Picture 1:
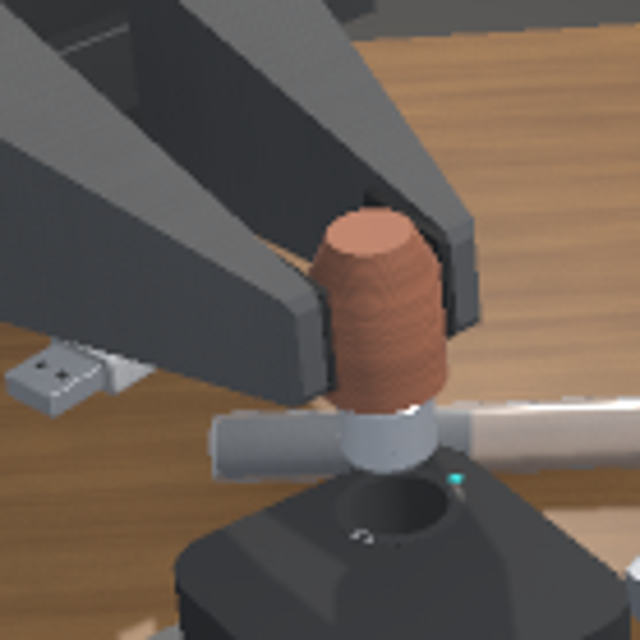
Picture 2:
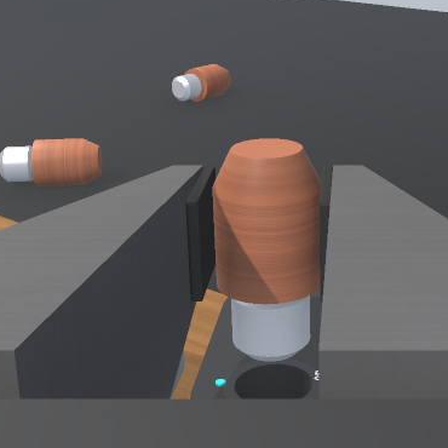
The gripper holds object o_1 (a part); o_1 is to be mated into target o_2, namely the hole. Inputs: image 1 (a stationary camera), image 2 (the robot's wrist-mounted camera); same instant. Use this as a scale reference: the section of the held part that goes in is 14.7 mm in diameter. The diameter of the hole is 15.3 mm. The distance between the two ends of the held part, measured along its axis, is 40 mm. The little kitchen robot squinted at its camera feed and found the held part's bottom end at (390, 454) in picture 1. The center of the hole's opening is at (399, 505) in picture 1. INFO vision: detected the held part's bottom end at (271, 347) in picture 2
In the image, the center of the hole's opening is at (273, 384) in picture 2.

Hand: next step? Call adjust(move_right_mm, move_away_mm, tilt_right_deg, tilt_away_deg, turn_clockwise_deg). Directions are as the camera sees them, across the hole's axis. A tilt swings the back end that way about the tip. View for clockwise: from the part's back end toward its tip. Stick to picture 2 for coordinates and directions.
adjust(0.1, 1.2, 0, 0, 0)
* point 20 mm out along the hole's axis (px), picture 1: (389, 396)
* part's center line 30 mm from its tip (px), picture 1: (374, 287)
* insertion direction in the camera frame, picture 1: [0.06, 0.90, 0.43]
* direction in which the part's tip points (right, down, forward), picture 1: [0.06, 0.90, 0.43]
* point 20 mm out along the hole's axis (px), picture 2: (271, 290)
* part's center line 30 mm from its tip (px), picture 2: (268, 199)
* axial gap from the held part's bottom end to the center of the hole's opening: 9 mm
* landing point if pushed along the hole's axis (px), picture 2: (273, 387)
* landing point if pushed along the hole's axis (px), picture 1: (394, 502)
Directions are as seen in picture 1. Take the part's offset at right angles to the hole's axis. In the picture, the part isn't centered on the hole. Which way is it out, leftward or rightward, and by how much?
Leftward, 1 mm
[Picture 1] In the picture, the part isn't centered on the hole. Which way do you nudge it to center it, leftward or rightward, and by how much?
Rightward, 1 mm
